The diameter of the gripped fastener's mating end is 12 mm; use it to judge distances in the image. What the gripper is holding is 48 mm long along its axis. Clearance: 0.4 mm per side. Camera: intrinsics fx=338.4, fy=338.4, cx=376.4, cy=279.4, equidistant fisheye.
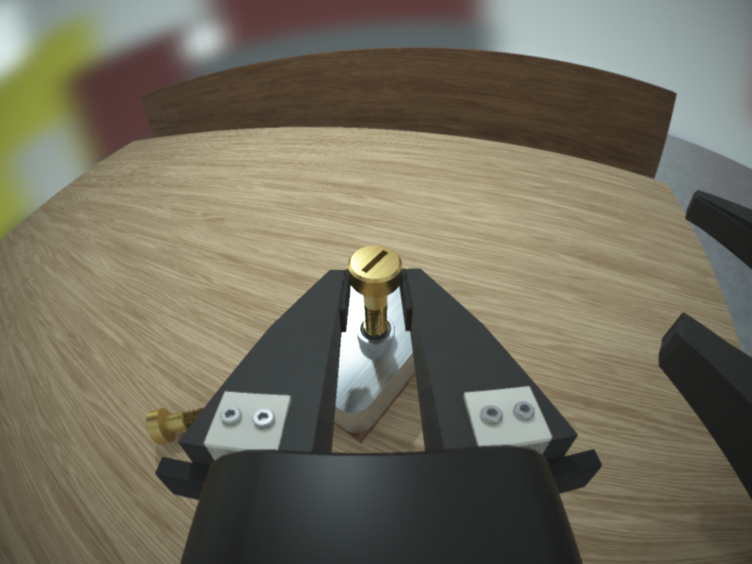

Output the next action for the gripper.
It's lined up and straight, so guide it straight in.
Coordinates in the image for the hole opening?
(375, 328)
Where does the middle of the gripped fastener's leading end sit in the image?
(375, 327)
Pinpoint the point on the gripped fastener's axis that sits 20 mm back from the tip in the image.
(375, 303)
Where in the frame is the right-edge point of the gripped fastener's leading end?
(386, 327)
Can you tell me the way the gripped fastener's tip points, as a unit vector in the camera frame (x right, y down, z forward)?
[0.00, 0.69, 0.73]
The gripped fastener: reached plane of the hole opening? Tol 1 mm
Yes
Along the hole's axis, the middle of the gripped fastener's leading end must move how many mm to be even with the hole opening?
0.4 mm
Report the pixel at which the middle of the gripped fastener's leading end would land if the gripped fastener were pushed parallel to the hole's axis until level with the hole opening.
(375, 327)
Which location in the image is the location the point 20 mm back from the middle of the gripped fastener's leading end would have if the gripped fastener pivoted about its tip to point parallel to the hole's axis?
(375, 303)
